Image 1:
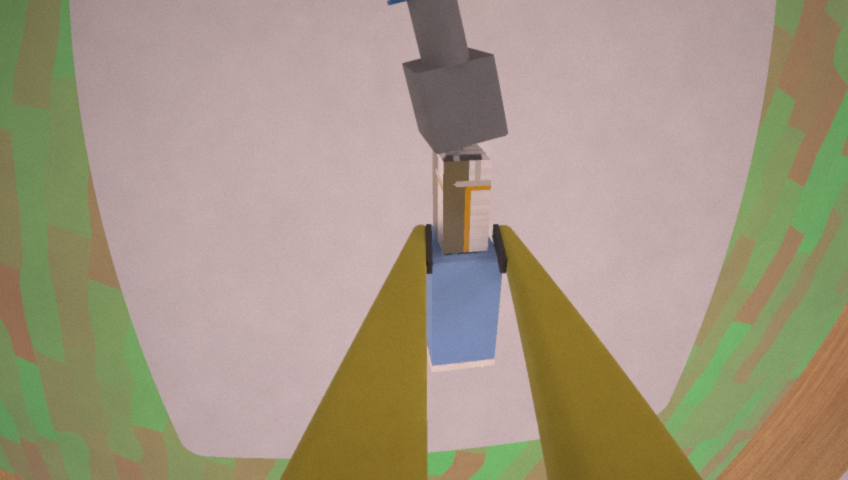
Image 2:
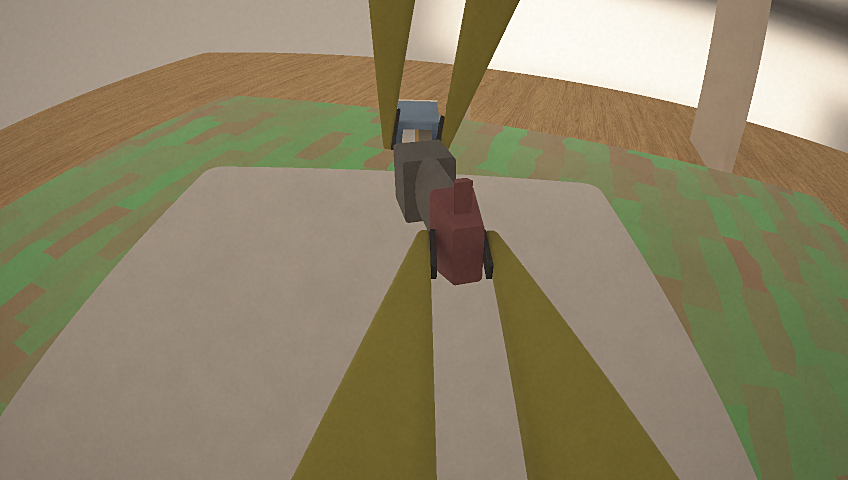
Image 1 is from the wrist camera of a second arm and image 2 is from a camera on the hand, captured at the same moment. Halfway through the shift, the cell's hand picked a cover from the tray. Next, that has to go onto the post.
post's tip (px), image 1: (460, 146)
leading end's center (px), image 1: (460, 132)
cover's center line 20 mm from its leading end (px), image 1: (444, 57)
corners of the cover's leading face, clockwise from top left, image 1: (418, 131), (480, 114), (510, 135), (436, 155)
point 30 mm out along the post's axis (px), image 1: (461, 32)
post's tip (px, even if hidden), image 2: (416, 171)
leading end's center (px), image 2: (418, 169)
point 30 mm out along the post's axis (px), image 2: (416, 205)
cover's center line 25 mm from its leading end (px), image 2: (434, 197)
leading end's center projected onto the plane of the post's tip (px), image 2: (418, 165)
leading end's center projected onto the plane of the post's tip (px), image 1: (460, 149)
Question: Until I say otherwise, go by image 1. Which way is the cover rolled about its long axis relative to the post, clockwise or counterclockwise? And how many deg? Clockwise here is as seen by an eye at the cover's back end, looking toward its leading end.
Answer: 3° counterclockwise
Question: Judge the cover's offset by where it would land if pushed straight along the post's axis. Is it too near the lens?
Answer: Yes
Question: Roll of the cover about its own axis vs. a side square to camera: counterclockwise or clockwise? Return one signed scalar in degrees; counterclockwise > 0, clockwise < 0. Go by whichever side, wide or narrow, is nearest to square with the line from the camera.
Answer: 12
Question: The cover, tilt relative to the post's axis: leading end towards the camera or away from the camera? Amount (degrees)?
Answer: 3° away
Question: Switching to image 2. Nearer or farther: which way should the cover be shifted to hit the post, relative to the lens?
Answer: Farther
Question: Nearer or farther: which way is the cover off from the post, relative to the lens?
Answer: Nearer
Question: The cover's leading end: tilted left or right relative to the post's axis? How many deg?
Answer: 13° left
